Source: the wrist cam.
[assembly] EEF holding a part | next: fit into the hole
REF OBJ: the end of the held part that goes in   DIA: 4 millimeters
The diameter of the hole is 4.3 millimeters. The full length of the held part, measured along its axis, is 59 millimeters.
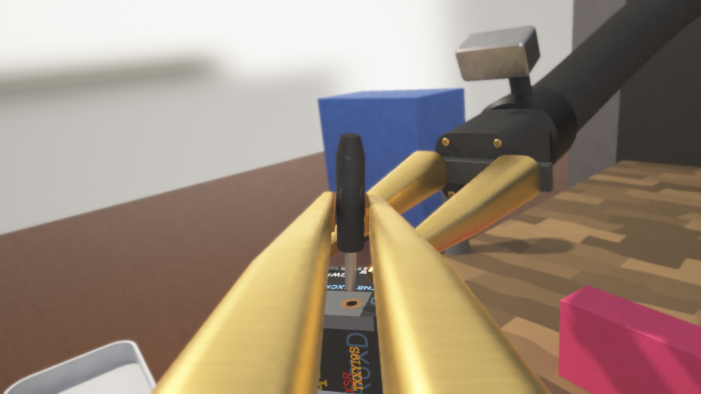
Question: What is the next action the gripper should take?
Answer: Tilt the part's back end 5 degrees left and 8 degrees to the far side, pivoting on its tip. Shift the part 1 mm to the far side. Then push it straight in.
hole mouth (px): (351, 303)
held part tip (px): (350, 289)
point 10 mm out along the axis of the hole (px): (349, 279)
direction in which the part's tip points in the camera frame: [0.00, 0.94, 0.34]
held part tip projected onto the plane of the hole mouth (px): (351, 304)
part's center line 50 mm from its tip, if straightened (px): (337, 158)
